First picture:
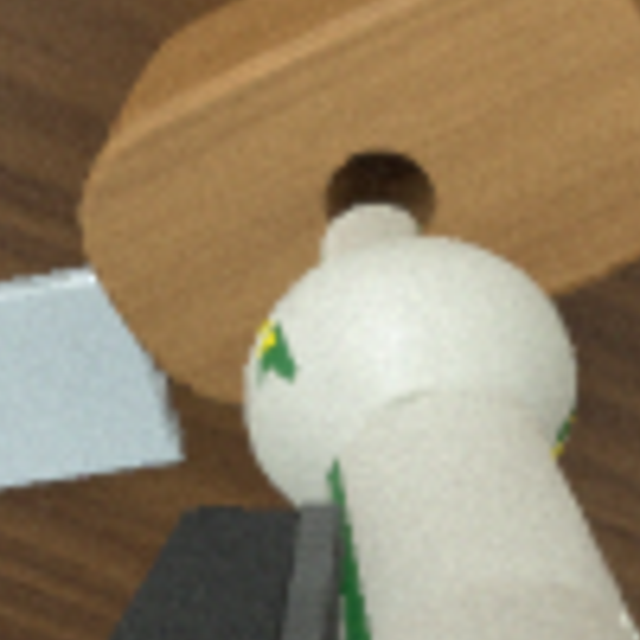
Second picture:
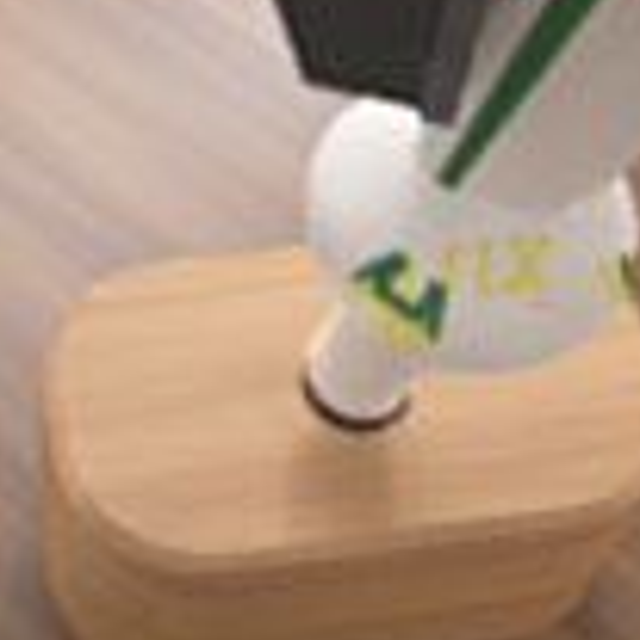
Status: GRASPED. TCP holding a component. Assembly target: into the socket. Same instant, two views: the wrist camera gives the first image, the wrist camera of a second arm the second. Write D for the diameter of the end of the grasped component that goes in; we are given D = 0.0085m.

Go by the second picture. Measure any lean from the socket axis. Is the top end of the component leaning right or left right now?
Right

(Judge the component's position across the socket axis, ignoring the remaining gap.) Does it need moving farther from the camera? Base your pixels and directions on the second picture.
Yes.

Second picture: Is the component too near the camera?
Yes

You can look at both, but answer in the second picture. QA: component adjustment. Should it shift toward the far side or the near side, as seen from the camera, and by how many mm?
Far side, 2 mm
